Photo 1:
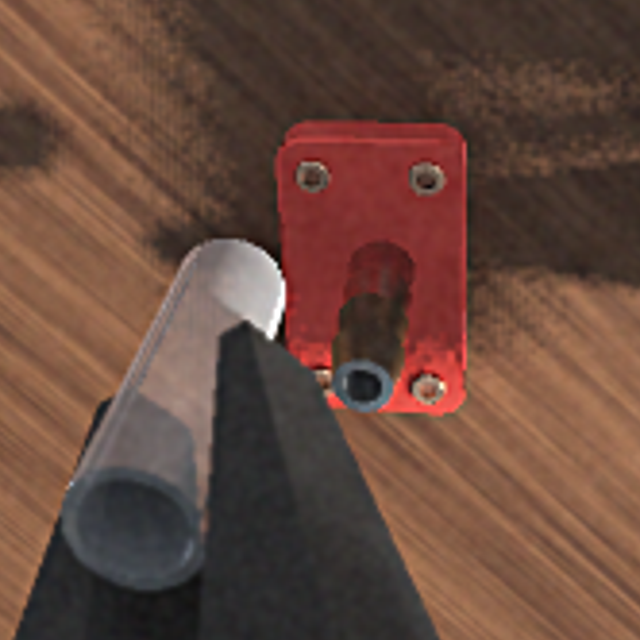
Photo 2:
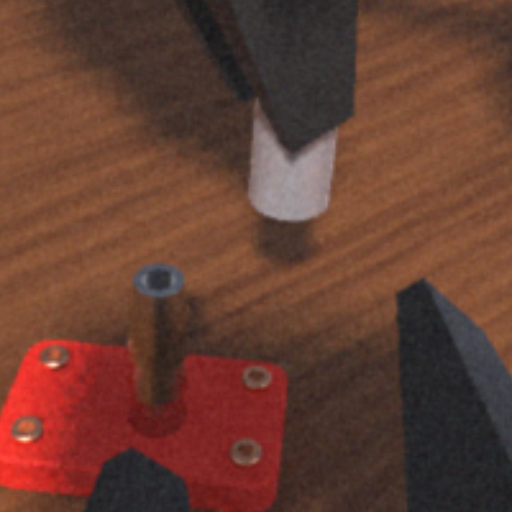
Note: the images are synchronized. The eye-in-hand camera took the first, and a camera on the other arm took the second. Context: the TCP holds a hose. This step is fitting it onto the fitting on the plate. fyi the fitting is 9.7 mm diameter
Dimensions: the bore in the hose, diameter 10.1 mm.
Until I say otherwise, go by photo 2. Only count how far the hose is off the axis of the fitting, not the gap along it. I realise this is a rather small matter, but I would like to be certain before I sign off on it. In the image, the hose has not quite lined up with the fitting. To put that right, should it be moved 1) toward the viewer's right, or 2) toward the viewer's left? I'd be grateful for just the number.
2

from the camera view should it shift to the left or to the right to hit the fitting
to the left

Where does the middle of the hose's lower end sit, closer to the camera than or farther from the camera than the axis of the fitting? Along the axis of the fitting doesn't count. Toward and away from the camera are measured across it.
Farther

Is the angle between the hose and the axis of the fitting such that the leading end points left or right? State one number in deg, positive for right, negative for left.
0
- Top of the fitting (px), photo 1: (362, 386)
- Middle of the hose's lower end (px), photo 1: (232, 285)
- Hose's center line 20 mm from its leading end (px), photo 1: (189, 389)
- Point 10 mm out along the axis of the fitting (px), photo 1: (354, 437)
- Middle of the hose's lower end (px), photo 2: (288, 198)
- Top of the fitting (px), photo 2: (158, 279)
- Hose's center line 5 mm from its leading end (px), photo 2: (291, 171)
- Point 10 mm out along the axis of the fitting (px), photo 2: (159, 226)
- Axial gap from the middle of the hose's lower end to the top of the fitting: 7.7 mm
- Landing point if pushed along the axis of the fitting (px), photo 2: (284, 236)
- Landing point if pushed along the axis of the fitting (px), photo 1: (245, 253)
